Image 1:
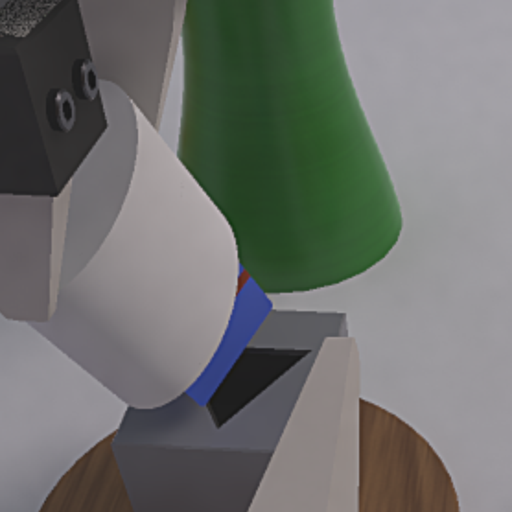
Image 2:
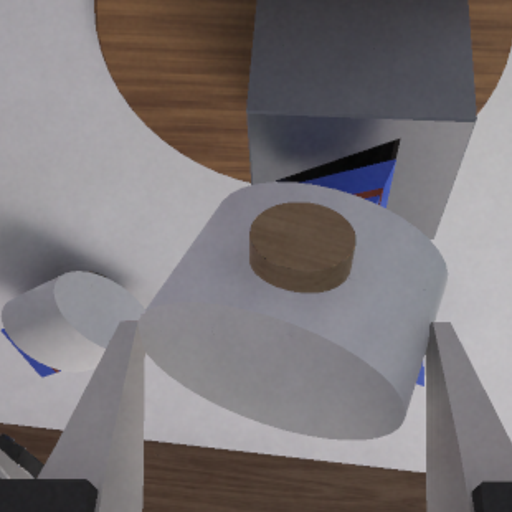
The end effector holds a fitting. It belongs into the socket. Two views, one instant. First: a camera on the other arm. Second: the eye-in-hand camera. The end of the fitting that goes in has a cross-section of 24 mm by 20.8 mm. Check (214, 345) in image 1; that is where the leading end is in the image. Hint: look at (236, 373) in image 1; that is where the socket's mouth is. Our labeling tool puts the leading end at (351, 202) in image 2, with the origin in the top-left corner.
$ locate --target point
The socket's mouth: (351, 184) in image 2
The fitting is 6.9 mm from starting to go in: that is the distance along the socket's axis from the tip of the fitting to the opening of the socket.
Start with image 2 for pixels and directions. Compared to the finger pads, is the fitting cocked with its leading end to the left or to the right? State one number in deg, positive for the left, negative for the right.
-20

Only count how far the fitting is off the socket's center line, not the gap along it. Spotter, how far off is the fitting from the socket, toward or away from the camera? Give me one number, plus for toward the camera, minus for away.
+3.1 mm

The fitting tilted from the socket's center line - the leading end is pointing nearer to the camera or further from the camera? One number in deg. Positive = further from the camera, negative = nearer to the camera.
18

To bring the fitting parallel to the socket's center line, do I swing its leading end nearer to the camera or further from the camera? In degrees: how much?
18° nearer

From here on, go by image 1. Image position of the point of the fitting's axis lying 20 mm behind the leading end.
(156, 286)

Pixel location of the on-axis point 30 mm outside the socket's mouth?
(209, 246)

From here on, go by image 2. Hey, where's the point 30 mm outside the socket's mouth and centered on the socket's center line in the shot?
(349, 314)

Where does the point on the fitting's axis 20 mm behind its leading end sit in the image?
(320, 265)

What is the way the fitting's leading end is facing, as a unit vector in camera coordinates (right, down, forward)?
[0.35, -0.72, 0.60]

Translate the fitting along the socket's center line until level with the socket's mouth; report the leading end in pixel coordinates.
(352, 173)

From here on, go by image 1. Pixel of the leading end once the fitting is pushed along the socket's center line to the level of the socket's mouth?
(220, 372)

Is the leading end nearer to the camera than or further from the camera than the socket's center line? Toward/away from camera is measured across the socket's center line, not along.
further

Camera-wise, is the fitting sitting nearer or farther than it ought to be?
farther

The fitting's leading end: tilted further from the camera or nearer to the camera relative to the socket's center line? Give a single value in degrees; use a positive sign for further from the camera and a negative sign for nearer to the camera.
11

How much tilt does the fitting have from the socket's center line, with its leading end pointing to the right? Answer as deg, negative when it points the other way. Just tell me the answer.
21

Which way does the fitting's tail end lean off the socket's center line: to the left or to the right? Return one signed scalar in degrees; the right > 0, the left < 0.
-21
